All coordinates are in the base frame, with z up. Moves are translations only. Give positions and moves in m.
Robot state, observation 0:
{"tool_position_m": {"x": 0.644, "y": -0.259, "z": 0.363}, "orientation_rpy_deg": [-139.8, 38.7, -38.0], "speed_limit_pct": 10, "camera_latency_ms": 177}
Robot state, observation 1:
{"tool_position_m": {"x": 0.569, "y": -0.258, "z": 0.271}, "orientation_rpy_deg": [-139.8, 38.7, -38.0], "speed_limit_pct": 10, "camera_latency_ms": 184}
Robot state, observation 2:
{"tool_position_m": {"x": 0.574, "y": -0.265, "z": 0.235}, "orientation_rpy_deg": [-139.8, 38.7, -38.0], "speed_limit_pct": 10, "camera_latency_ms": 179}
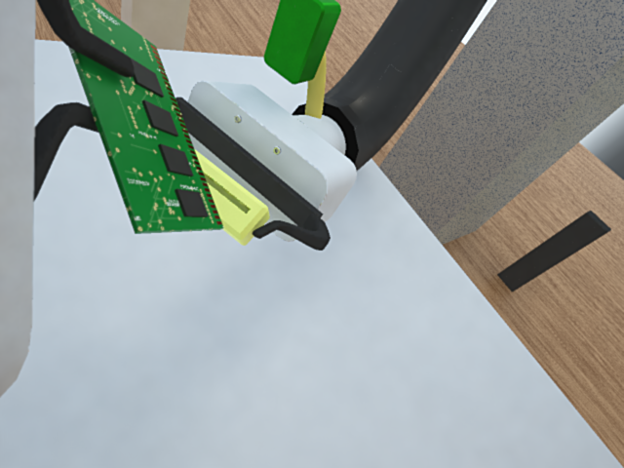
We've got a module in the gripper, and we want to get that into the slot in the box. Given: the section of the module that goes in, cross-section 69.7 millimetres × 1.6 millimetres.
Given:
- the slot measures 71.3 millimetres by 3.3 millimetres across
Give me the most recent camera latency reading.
179 ms
